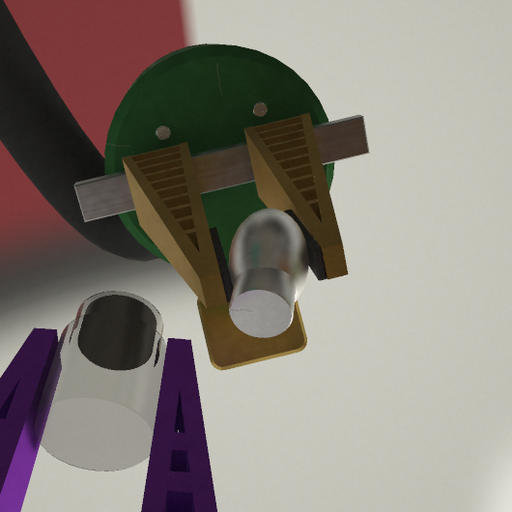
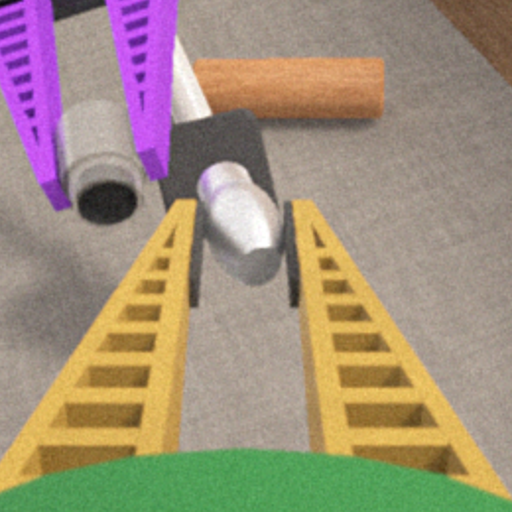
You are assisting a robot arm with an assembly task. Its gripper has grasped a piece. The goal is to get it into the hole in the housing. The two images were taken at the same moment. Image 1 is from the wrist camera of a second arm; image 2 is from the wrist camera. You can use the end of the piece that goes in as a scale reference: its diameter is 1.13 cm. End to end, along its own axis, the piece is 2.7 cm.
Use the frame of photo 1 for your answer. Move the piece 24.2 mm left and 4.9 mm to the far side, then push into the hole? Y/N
No. Tilt the piece's tail end 6 degrees left and 4 degrees to the near side, pivoting on its tip. Then make that move, and push it straight in.
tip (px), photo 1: (260, 314)
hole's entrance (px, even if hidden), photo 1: (120, 321)
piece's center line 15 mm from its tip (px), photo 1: (268, 264)
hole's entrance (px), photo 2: (107, 204)
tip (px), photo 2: (222, 182)
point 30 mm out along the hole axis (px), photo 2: (125, 315)
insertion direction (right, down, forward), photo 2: [-0.21, -0.73, 0.66]
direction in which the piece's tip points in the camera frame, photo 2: [-0.28, -0.64, 0.72]
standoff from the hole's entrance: 0.8 mm
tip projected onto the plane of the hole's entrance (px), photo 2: (221, 180)
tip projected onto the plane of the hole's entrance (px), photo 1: (260, 317)
